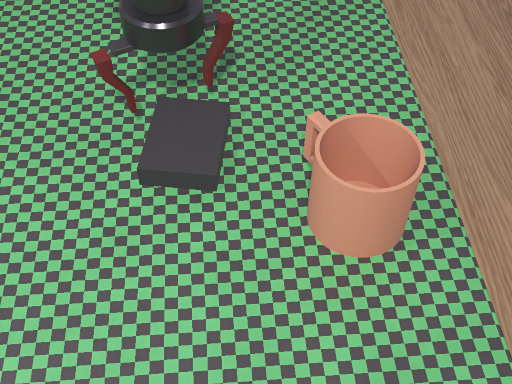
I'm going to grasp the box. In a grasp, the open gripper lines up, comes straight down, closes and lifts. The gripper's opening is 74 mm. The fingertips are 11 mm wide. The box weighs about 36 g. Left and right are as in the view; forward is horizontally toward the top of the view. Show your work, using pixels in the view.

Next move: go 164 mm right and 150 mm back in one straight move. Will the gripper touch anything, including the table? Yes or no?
Path of the gripper's tip: [171, 96] to [357, 220]
Height above the table: 28 mm to 28 mm
After 121 mm, a finger hits the mug at [318, 111].
Answer: Yes
